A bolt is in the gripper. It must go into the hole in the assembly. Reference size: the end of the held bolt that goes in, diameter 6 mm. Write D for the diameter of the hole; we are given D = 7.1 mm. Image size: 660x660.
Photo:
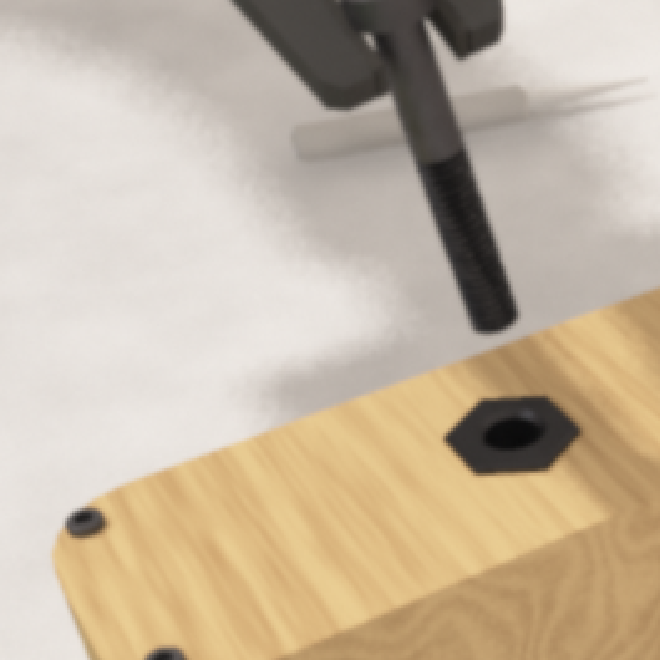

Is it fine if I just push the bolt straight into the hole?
No. Swing the bolt's tail end 9° to the right, pivoting on its tip. Then push it straight in.
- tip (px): (495, 321)
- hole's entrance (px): (511, 429)
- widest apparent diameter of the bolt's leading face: 50 px
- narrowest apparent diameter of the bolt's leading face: 26 px
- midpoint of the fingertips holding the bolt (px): (423, 65)
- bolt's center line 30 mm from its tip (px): (416, 84)
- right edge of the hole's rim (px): (540, 426)
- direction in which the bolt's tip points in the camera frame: [0.20, 0.73, 0.65]
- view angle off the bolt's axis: 59°
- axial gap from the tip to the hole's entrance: 15.9 mm
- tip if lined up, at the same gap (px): (497, 320)
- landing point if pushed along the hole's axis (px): (510, 430)
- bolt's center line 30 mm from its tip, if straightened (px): (462, 77)
